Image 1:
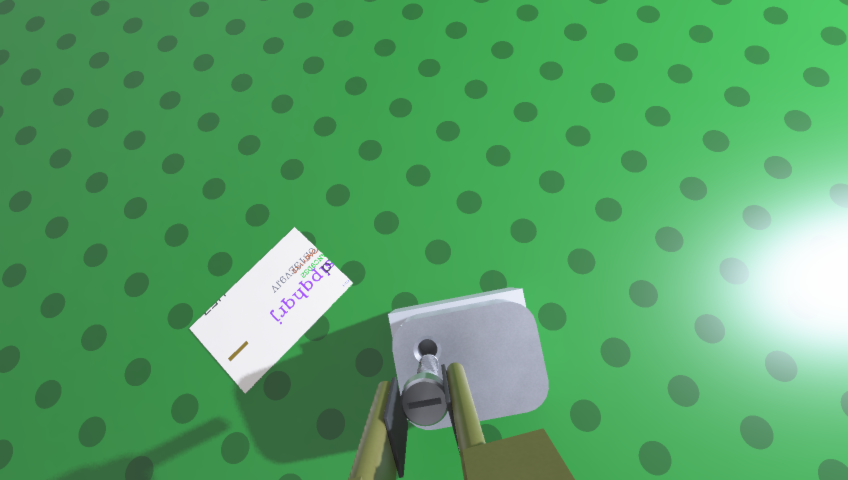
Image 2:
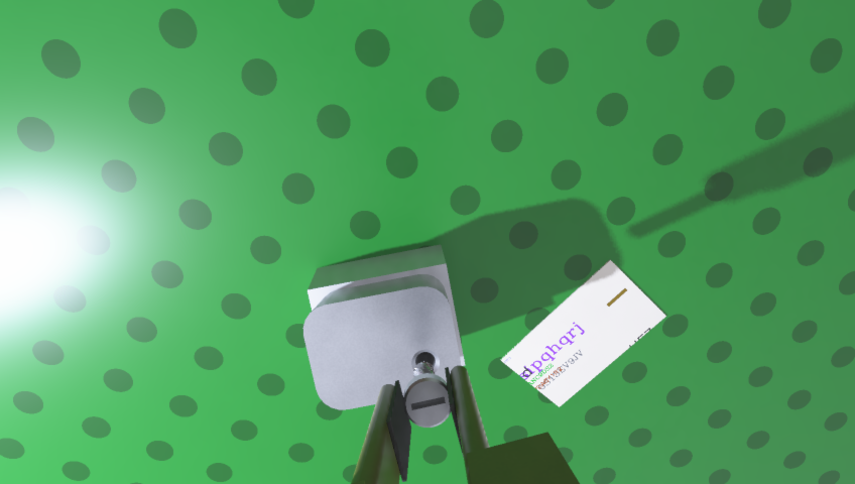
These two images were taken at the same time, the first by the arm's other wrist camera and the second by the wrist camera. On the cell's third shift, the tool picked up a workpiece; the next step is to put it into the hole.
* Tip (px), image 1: [429, 363]
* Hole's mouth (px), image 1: [427, 349]
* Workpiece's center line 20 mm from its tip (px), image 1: [426, 383]
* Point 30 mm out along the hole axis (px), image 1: [425, 363]
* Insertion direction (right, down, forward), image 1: [0.03, 0.09, 1.00]
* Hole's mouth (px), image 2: [425, 363]
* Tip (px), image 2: [423, 371]
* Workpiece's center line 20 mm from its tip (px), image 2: [426, 387]
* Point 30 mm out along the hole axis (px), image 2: [427, 396]
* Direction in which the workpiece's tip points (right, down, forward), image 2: [-0.04, 0.03, 1.00]
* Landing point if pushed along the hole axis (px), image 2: [423, 356]
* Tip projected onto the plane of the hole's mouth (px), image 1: [429, 356]
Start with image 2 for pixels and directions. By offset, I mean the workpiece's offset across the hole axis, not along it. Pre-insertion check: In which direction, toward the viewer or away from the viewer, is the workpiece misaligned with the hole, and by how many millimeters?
Toward the viewer, 2.9 mm
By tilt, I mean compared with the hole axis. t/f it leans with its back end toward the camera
true
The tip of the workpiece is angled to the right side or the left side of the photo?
It is angled to the left side.
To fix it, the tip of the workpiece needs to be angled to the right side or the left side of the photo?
It needs to be angled to the right side.
